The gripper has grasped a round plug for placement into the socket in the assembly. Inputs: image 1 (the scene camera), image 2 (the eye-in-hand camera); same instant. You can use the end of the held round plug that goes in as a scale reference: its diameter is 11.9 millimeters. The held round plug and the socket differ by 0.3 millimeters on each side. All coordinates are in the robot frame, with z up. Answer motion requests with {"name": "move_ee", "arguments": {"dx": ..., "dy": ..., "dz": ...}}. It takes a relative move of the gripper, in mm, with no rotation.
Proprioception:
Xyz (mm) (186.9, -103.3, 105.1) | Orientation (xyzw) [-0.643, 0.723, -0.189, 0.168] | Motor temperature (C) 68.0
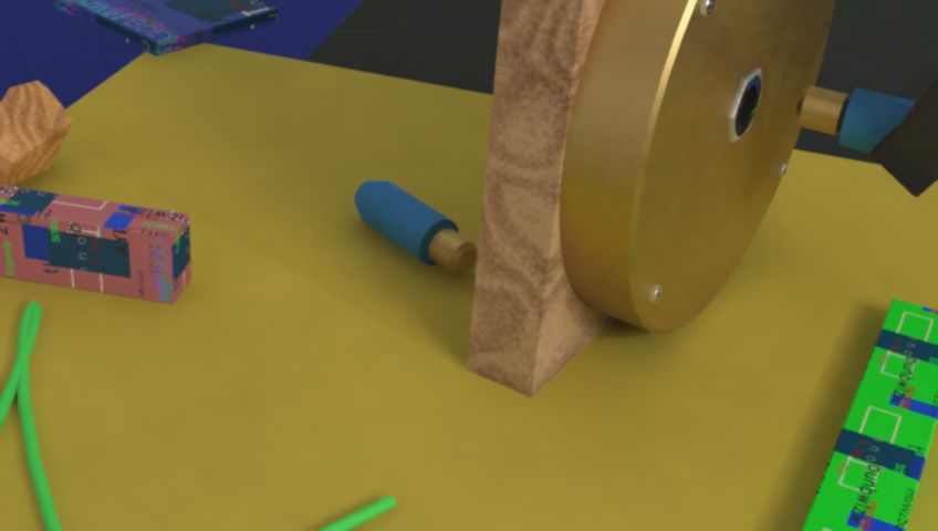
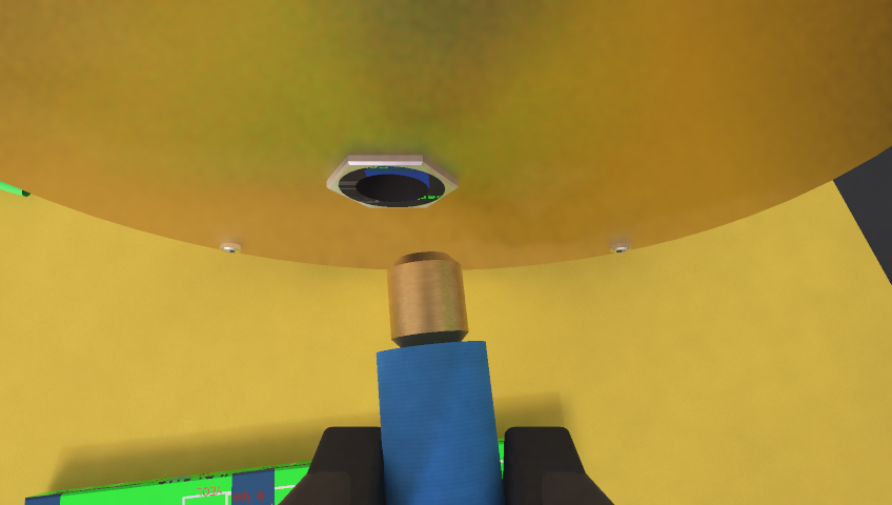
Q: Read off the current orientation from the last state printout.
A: [-0.643, 0.723, -0.189, 0.168]
